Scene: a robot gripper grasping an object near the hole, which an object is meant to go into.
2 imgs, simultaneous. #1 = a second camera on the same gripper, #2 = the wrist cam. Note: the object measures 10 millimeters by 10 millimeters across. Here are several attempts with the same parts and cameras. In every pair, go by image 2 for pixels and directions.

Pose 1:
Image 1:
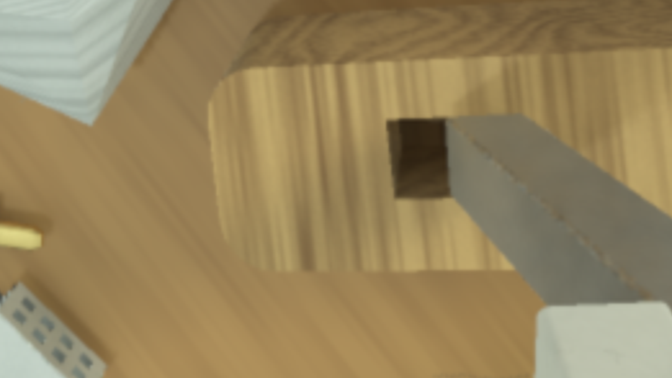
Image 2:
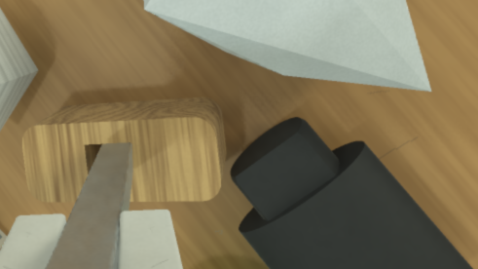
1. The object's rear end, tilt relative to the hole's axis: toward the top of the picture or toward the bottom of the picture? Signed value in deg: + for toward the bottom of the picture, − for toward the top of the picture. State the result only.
-8
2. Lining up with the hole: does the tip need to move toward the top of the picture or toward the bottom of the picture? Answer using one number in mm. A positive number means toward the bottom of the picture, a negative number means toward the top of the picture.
+2.1
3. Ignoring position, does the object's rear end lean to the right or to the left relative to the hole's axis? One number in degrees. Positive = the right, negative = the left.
+13

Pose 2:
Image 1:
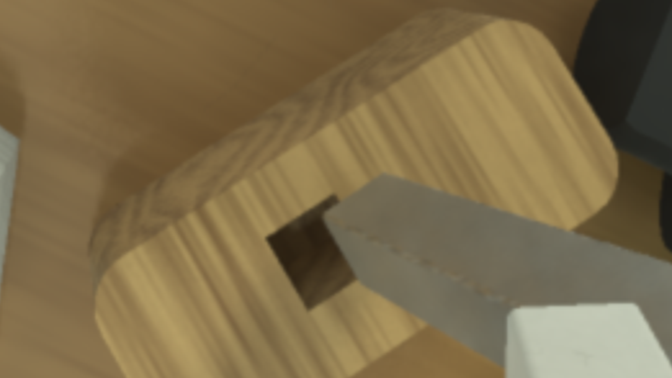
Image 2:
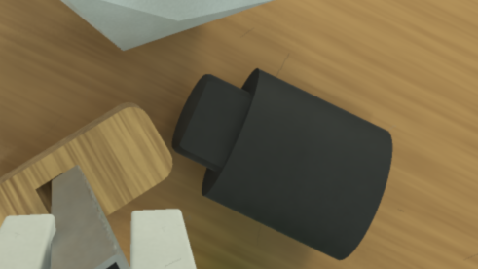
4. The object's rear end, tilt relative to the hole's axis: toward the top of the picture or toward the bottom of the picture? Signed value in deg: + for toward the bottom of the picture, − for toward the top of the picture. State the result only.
-4
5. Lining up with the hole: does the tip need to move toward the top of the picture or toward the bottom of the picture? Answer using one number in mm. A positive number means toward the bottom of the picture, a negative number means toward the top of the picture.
+4.1
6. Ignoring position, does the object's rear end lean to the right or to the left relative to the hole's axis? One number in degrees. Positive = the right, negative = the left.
+6

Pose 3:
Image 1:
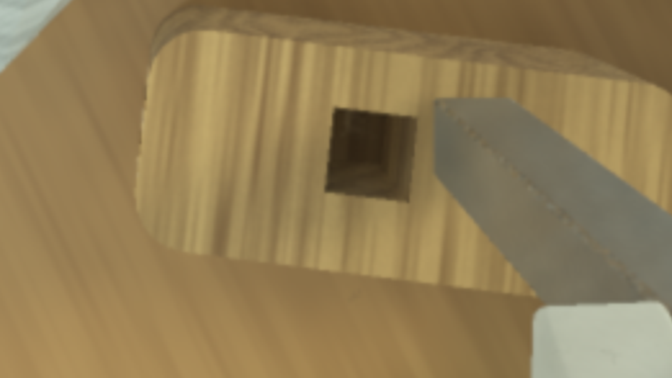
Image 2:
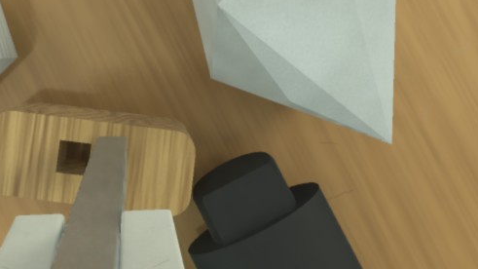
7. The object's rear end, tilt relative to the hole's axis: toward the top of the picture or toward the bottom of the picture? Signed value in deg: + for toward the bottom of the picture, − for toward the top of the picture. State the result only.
+2
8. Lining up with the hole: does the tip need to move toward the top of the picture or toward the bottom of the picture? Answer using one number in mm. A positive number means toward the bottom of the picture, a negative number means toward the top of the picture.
+2.2
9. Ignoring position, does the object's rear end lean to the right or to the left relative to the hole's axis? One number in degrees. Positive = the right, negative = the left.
+1
